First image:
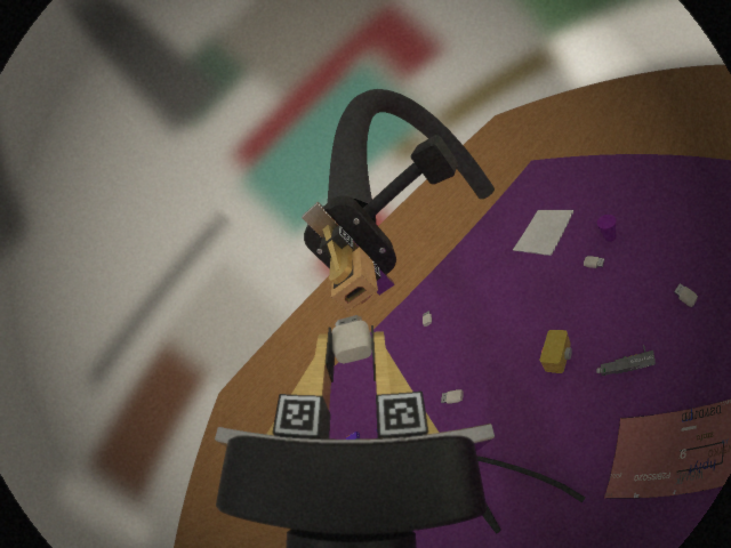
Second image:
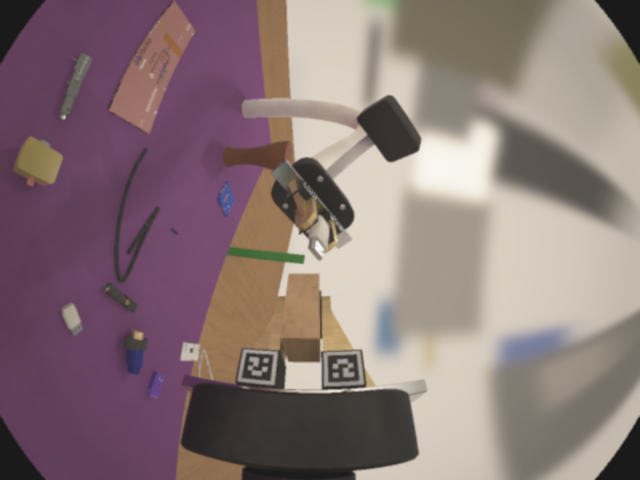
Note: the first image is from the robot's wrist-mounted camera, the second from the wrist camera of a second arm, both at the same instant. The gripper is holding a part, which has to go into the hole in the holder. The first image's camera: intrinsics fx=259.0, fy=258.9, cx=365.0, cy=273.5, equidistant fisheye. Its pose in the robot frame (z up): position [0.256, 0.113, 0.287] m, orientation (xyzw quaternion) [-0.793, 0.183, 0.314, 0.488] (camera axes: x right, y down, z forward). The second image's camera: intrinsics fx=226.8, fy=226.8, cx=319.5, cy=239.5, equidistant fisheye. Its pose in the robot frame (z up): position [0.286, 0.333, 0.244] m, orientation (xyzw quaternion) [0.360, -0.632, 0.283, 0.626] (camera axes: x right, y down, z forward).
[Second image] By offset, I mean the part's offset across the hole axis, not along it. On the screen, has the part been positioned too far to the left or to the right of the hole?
It has been positioned too far to the right.
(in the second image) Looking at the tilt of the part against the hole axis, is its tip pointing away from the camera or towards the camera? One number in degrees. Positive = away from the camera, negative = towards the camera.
12
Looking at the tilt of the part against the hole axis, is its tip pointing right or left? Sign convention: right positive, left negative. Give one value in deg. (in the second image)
-6
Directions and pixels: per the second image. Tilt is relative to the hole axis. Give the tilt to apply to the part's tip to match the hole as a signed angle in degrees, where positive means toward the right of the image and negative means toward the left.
+6°
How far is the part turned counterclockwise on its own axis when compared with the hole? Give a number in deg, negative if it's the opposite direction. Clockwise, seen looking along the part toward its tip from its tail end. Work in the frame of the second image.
-27
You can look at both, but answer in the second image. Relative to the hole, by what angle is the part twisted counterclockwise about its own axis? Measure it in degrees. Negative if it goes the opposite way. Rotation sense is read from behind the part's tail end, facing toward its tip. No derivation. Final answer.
-27
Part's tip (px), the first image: (348, 320)
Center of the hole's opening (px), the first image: (354, 294)
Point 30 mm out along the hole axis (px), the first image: (355, 327)
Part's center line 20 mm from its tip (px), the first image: (351, 341)
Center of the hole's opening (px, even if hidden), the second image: (305, 289)
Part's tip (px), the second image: (316, 254)
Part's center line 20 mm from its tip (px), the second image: (319, 232)
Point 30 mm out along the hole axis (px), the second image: (307, 254)
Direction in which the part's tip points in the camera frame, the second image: [-0.12, 0.74, -0.66]
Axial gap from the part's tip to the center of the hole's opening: 29.9 mm
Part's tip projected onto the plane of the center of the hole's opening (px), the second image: (315, 288)
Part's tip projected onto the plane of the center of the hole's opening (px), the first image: (348, 288)
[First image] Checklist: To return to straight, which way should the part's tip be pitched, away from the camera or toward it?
The tip should be pitched 13° toward the camera.
